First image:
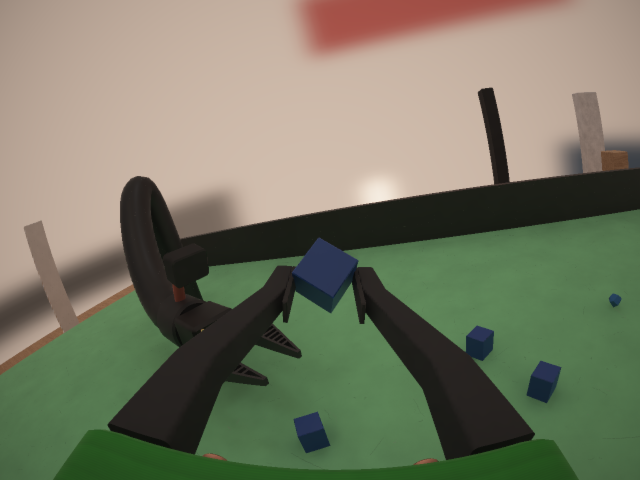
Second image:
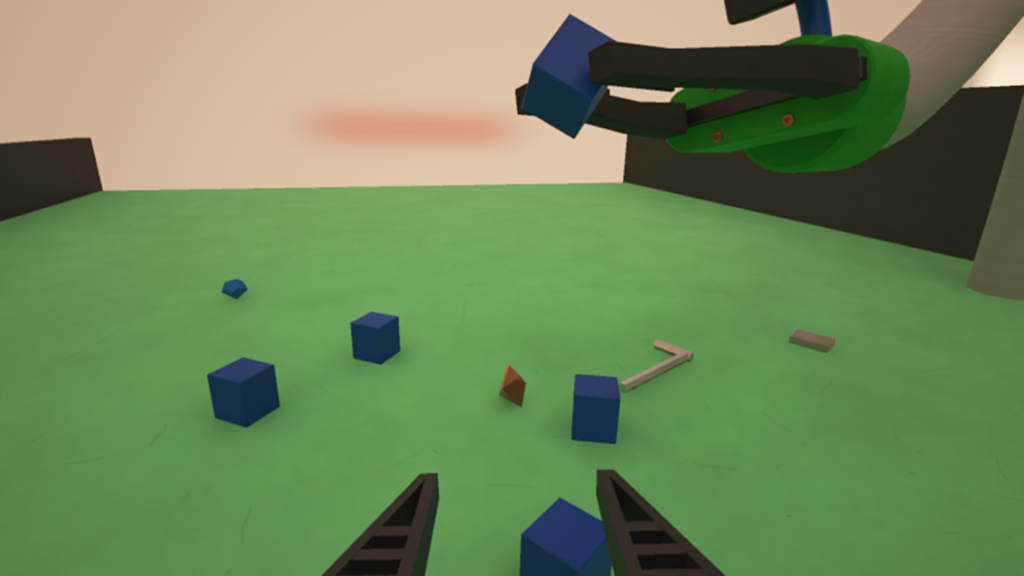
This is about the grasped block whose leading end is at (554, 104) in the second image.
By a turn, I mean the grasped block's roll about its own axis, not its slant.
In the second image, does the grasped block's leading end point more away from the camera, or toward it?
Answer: toward
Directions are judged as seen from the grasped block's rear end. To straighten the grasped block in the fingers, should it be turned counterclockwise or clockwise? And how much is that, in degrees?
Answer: counterclockwise, 32°
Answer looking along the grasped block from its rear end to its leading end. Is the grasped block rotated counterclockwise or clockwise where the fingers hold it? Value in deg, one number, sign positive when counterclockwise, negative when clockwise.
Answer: -32
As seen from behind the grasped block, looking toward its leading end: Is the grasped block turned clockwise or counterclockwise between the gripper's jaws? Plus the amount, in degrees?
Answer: clockwise, 32°
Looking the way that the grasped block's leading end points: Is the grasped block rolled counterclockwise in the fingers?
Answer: no
